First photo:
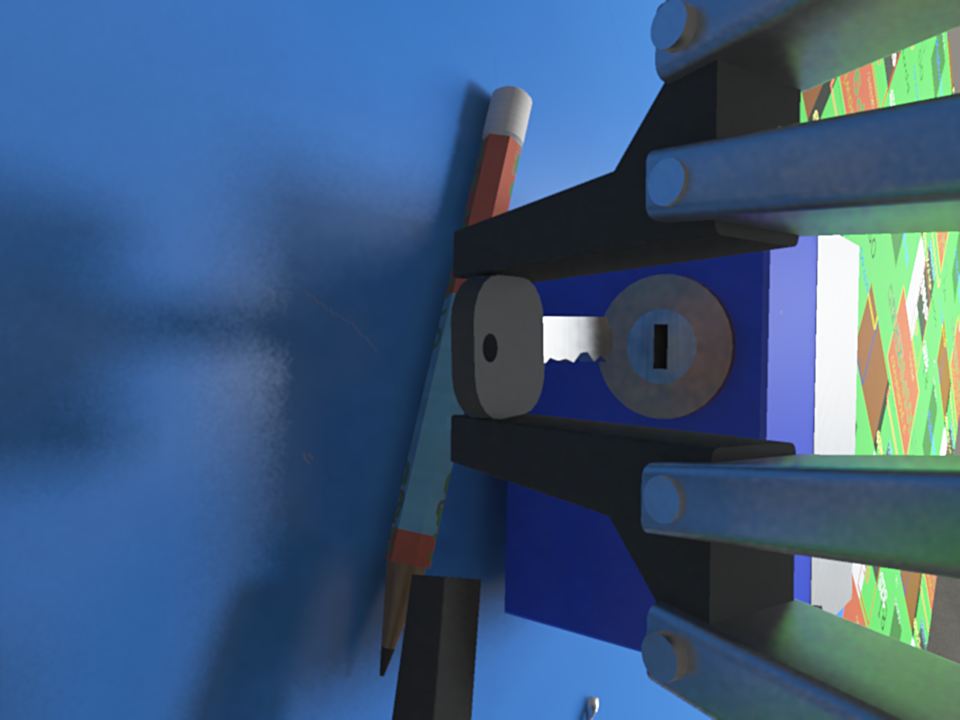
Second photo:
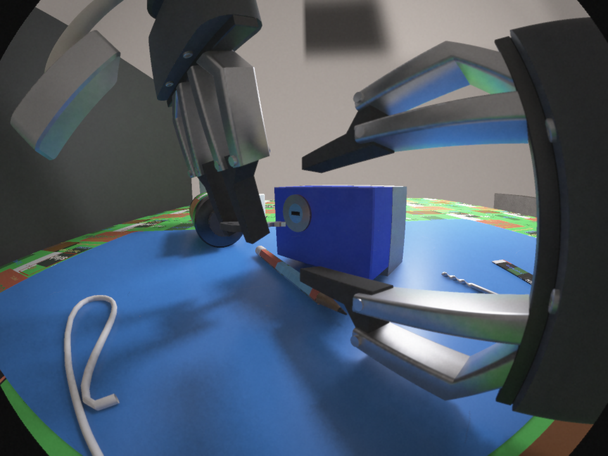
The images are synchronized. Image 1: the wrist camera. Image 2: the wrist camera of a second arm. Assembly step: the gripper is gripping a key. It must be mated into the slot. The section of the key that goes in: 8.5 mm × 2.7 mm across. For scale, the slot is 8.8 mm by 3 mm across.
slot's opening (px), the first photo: (660, 346)
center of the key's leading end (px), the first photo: (606, 340)
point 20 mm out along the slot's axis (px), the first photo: (610, 343)
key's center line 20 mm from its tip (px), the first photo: (559, 342)
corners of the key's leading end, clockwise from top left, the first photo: (599, 333), (612, 333), (612, 346), (599, 346)
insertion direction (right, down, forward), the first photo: [0.63, 0.01, 0.78]
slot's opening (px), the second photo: (295, 213)
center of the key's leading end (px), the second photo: (284, 223)
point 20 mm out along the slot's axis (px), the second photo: (274, 216)
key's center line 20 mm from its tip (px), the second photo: (263, 224)
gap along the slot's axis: 10.5 mm
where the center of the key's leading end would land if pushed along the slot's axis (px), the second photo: (294, 221)
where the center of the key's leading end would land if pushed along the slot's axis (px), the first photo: (632, 341)
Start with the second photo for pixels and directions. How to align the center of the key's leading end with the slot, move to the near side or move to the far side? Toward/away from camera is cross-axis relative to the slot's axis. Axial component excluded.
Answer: near side
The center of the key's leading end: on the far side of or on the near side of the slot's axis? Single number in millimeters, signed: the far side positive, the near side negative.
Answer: 2.2
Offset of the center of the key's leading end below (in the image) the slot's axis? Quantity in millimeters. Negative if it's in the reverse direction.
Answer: 5.8
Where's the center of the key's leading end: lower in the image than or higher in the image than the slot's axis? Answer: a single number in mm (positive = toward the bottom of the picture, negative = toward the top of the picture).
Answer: 5.8
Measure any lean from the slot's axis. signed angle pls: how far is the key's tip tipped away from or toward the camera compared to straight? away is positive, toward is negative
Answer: +5°
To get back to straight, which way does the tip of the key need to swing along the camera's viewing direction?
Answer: Toward the camera
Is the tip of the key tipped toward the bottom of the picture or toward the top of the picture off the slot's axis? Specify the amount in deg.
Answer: 6° down
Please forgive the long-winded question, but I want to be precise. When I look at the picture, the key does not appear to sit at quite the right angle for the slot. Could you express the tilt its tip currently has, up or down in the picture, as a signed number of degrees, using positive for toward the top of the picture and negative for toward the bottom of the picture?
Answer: -6°
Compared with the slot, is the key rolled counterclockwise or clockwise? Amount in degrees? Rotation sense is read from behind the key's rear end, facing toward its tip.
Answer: 0°
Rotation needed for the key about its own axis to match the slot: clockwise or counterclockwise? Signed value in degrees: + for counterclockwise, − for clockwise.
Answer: 0
